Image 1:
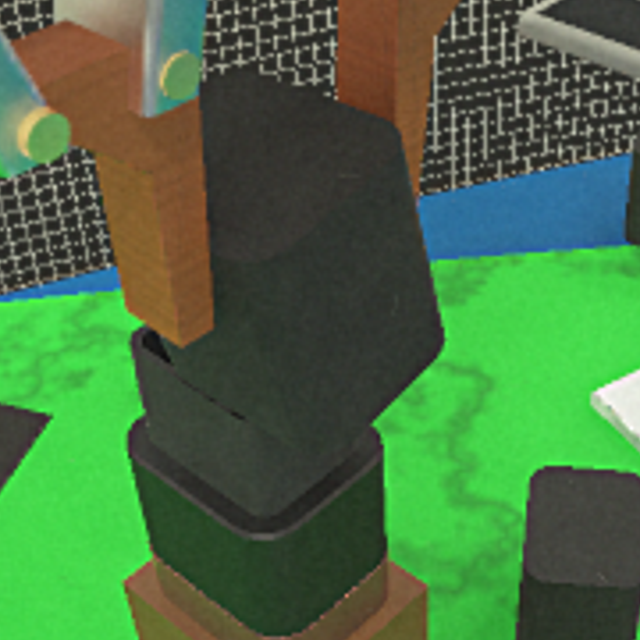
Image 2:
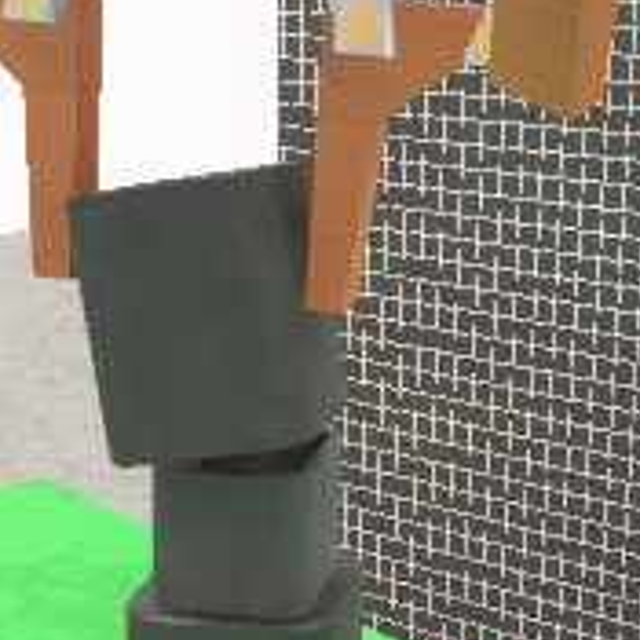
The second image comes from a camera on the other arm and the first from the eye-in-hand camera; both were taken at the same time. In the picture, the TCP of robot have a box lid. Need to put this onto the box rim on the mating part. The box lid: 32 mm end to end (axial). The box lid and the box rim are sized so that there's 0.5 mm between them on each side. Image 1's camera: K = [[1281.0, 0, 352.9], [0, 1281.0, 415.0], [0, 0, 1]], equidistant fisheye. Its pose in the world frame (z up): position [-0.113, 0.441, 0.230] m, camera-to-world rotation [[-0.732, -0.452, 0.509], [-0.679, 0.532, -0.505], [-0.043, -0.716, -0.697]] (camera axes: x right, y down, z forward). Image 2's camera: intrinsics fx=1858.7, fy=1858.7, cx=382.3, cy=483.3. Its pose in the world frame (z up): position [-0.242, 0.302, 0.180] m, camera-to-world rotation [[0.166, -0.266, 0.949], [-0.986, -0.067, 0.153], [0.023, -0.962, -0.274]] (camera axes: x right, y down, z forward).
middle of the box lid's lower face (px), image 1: [306, 349]
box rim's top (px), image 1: [238, 342]
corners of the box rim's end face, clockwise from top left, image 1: [119, 340], [228, 268], [362, 345], [251, 428]
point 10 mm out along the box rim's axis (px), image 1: [231, 285]
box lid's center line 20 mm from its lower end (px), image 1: [268, 236]
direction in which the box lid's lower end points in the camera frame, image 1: [0.20, 0.63, 0.75]
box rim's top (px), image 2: [249, 448]
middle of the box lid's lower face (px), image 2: [234, 434]
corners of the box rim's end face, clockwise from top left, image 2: [145, 468], [199, 419], [344, 429], [305, 479]
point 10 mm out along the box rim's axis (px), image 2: [249, 375]
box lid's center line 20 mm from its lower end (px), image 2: [209, 277]
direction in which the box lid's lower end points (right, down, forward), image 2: [0.14, 0.97, 0.19]
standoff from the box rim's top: 0.51 cm
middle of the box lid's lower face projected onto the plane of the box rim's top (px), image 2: [234, 473]
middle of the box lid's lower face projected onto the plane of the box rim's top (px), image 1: [309, 378]

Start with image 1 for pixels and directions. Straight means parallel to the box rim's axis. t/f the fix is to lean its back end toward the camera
false

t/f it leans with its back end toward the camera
true

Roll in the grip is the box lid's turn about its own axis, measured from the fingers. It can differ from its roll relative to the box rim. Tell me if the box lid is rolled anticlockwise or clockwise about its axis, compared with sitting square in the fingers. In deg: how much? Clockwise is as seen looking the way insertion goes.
0°

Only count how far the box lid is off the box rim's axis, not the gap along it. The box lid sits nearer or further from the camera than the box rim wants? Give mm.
Nearer, 8.8 mm.

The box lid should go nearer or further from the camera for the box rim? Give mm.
Further, 8.8 mm.

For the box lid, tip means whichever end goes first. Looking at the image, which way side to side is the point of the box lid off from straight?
Right

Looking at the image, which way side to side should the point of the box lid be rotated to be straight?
Left

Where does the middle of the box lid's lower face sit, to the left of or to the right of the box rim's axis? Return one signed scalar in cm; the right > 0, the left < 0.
0.89
